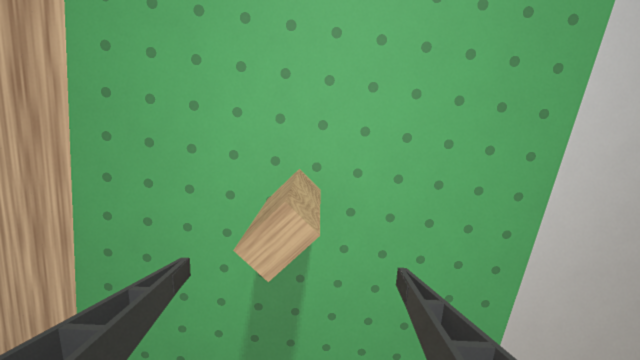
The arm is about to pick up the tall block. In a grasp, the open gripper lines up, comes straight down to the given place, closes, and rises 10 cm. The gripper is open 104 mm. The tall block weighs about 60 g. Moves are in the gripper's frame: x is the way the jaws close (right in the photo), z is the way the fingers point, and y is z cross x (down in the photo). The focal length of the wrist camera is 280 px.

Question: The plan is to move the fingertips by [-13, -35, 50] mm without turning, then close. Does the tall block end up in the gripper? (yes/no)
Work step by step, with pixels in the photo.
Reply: Open fingertips: [203, 177] and [362, 185]
Their height above the table: 58 mm
Way in: clear.
The fingers overlap it by 41 mm from their tips.
They meet a corner or a slope.
That's too steep for friction to hold.
Answer: no

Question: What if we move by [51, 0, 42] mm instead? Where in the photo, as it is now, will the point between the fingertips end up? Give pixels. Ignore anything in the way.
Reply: [377, 241]

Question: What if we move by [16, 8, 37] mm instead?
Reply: [324, 254]

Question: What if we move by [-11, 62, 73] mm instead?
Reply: [286, 292]

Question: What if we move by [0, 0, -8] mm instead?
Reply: [292, 280]

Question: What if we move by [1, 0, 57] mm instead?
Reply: [303, 228]

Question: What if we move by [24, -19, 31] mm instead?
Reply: [339, 216]

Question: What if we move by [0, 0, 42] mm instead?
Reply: [299, 236]

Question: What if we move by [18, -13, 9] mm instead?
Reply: [330, 242]
